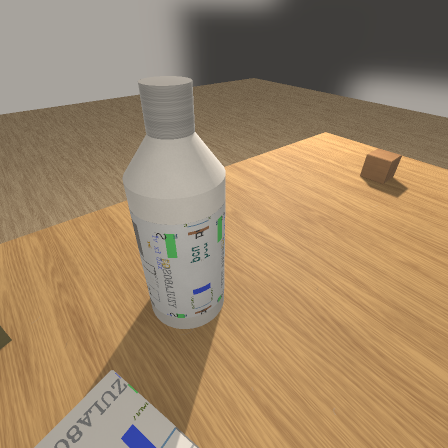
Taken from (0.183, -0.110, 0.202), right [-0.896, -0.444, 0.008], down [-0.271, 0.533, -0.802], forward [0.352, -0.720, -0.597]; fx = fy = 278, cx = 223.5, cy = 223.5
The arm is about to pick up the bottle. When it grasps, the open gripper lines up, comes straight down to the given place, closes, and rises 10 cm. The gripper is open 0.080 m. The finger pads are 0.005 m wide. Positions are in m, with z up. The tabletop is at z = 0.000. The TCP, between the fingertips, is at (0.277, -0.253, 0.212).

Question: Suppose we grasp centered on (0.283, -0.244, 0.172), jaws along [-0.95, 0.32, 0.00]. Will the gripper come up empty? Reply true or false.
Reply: false
